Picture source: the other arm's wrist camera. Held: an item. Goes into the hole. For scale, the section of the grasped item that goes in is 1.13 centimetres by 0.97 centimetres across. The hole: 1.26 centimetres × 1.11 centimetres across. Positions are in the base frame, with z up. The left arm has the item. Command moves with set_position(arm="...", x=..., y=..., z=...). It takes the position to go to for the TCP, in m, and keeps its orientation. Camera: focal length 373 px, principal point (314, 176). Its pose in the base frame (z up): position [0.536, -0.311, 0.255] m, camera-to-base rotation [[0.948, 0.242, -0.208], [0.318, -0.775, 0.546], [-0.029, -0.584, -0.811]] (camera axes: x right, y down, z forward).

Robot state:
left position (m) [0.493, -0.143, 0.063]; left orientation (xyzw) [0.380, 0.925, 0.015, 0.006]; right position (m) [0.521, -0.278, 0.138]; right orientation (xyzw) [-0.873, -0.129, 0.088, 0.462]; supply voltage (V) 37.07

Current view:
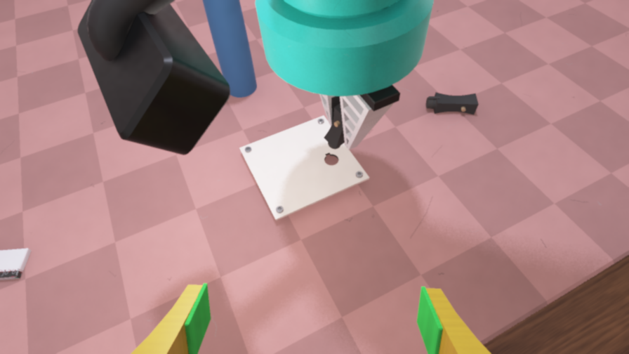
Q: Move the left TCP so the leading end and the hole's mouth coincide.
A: set_position(arm="left", x=0.491, y=-0.142, z=0.043)
